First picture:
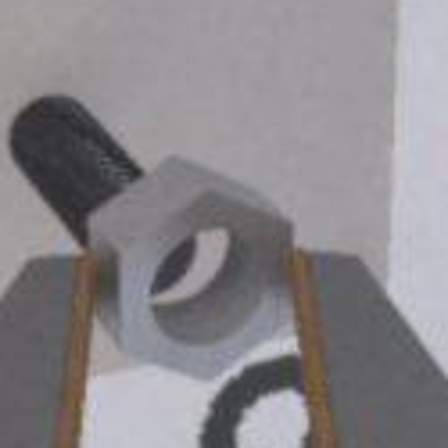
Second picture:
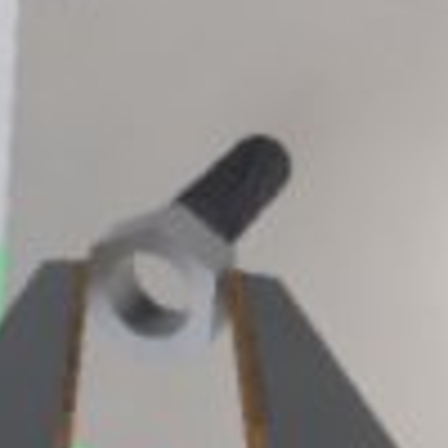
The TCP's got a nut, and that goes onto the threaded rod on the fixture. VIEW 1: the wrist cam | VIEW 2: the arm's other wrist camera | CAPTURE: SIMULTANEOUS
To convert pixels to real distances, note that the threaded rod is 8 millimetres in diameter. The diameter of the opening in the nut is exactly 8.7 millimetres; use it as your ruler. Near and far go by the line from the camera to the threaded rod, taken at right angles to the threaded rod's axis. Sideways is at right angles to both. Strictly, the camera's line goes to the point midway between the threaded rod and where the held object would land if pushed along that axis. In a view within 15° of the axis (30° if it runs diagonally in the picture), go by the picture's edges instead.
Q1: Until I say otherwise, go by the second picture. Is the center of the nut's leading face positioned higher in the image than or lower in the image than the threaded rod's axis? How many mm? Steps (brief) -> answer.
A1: Leading end at (174, 270), threaded rod at (191, 234)
Gap along the axis ≈ 4.2 mm
Pushed straight on, it lands at (188, 255)
Its miss has a component of 20.8 px toward the bottom of the picture
Scale that way ≈ 9.04 px/mm
Offset = 20.8 / 9.04 = 2.3 mm
Answer: 2.3 mm lower
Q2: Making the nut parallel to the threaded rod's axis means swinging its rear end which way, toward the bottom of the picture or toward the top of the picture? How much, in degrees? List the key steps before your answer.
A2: Leading end at (174, 270)
10 mm back along its center line: (135, 309)
If it were straight, that would be at (135, 309)
The difference has a component of 0.0 px toward the bottom of the picture
At about 9.87 px/mm, that's 0.0 / 9.87 = 0.0 mm
Its rear end leans asin(0.0 / 10) = 0° that way
Answer: 0°
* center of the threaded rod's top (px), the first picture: (150, 252)
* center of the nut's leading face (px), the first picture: (172, 247)
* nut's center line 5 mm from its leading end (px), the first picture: (198, 277)
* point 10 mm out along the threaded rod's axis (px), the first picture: (202, 312)
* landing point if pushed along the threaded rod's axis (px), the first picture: (151, 224)
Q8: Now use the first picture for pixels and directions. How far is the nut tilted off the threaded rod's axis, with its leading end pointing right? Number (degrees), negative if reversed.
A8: 0
